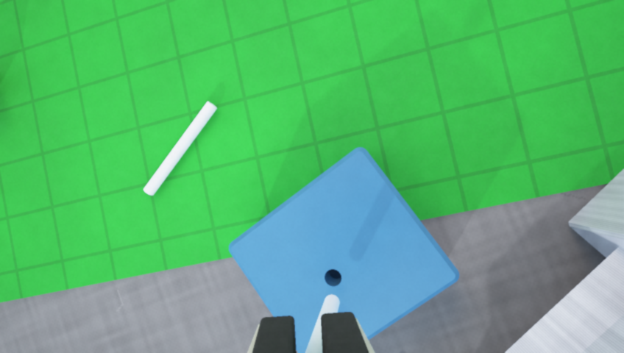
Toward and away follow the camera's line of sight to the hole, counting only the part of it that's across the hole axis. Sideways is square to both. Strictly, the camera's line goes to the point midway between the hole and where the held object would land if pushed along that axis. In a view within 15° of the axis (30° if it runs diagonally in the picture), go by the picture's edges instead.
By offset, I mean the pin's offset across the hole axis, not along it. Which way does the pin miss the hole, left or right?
right
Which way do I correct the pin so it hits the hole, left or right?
left
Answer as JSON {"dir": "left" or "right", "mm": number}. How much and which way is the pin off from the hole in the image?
{"dir": "right", "mm": 3}
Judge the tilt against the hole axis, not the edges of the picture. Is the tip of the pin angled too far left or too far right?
Too far left
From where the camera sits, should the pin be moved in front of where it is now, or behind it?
in front
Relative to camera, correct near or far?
Near
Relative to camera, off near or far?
Far
